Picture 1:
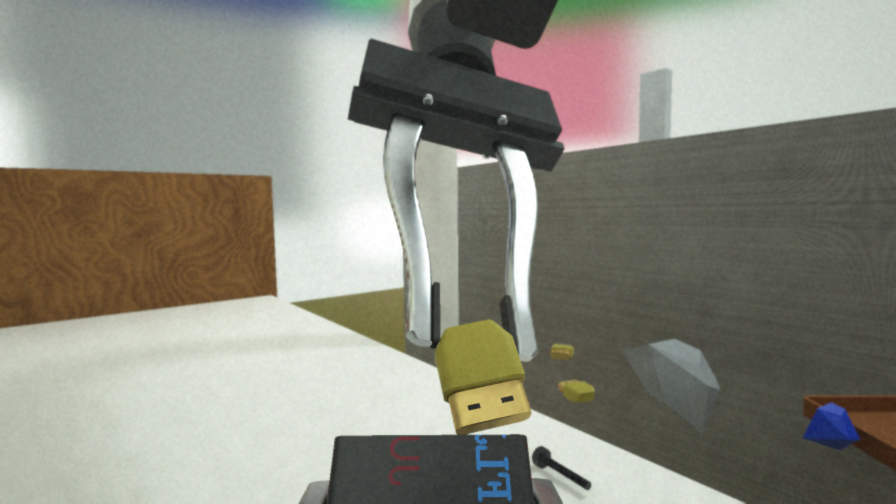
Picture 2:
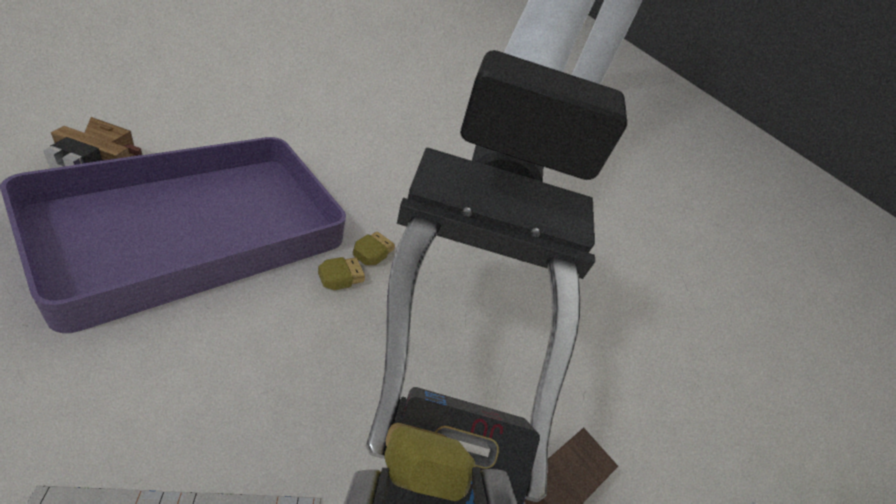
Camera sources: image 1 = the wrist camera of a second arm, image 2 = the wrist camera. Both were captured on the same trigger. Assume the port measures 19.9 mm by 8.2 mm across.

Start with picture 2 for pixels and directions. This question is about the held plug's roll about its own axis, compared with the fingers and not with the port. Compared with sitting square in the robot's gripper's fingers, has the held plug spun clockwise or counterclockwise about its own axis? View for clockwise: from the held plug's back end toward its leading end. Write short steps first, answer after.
Across its leading end, its midline runs from (413, 454) to (422, 428)
Square in the fingers, that would run from (417, 455) to (418, 428)
So it's rolled about 18° clockwise
=> clockwise
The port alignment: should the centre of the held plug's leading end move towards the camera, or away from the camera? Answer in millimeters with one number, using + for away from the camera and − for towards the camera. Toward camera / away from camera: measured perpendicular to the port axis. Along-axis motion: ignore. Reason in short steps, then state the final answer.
Picture 2: leading end at (418, 441), port at (465, 447)
Picture 1: leading end at (494, 424), port at (433, 446)
Let g be the gap along the axis, d the offset away from picture 2's camera, and s the offset to the right in picture 2
s ≈ -13.8 mm
In picture 2 it looks -5.9 mm out along the axis: 0.31 g + 0.94 d + 0.14 s = -5.9
In picture 1 it looks 5.0 mm out along the axis: 0.97 g - 0.21 d + 0.1 s = 5.0
Solving: g = 5.3 mm, d = -6.0 mm
=> 6.0
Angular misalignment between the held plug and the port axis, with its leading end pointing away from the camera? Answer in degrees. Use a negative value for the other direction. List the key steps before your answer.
If it were straight, the held plug would be seen about 17° from end-on
It's seen about 23° from end-on
Its back end leans 23 - 17 = 6° away from the camera, so its leading end points towards the camera
=> -6
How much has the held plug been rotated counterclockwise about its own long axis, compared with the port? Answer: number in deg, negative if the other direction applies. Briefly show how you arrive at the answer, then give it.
Across its leading end, its midline runs from (413, 454) to (422, 428)
Matched to the port, that would run from (414, 454) to (421, 428)
So it's rolled about 2° clockwise
=> -2
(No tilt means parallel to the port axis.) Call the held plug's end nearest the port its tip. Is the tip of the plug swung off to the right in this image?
No.
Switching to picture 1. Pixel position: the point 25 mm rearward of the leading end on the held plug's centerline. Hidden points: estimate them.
(469, 334)
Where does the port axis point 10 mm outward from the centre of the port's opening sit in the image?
(433, 404)
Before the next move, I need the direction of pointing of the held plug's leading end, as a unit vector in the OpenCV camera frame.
[0.21, 0.79, -0.57]
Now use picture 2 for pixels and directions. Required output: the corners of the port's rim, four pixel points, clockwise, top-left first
(438, 425), (499, 442), (492, 469), (430, 451)
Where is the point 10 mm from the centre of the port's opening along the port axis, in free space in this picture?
(468, 458)
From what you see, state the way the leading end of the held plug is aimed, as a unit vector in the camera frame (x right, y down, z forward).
[-0.25, 0.05, 0.97]
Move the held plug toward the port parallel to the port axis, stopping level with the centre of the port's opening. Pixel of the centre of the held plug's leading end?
(418, 436)
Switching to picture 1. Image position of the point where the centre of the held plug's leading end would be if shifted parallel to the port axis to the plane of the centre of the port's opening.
(495, 447)
